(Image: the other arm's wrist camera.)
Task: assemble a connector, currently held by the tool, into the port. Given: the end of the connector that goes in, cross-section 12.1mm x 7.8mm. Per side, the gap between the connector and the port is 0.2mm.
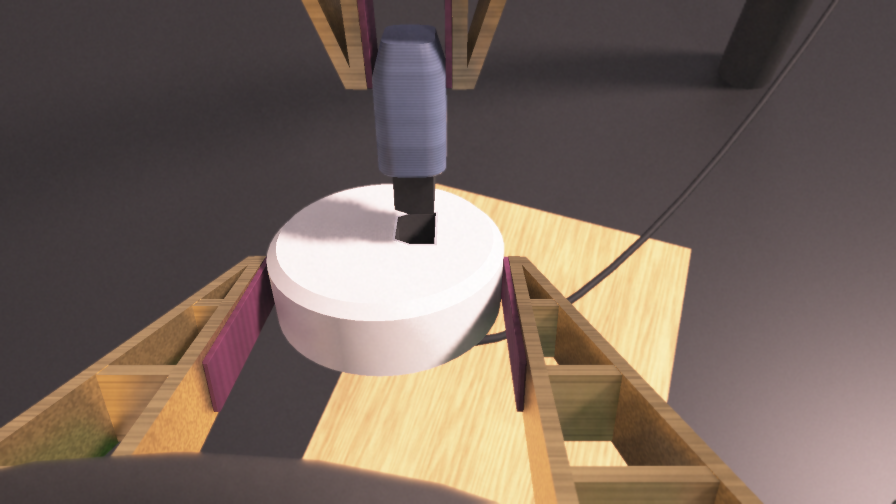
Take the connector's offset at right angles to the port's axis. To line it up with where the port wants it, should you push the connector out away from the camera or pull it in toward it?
Push out
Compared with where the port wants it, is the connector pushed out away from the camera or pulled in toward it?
Pulled in
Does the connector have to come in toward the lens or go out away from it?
out
